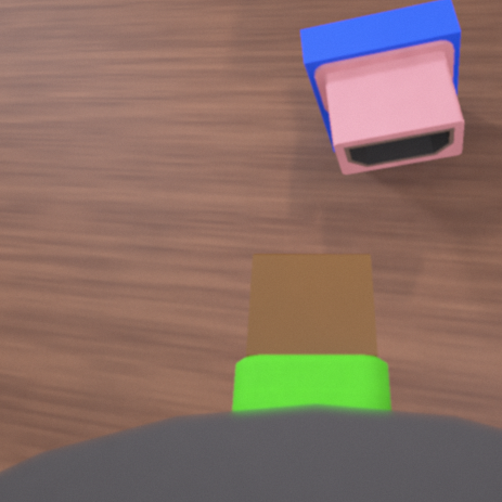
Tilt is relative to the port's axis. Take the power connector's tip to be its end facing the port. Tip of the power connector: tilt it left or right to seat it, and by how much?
Left by 4°
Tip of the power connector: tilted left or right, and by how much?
Right by 4°
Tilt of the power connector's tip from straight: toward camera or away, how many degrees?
Away, 6°
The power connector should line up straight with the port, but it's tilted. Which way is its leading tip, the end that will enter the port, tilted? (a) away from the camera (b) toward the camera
a
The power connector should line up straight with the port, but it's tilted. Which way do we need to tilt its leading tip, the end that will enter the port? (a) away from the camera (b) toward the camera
b
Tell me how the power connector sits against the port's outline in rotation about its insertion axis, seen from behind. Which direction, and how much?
Clockwise, 12 degrees
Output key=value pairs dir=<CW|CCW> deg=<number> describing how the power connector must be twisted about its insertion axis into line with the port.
dir=CCW deg=12
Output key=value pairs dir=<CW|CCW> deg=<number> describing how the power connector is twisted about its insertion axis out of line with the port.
dir=CW deg=12
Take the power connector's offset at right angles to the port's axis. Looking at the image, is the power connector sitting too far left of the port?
Yes
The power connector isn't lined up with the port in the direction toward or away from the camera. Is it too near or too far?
Too near
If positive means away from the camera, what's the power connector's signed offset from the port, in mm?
-8 mm
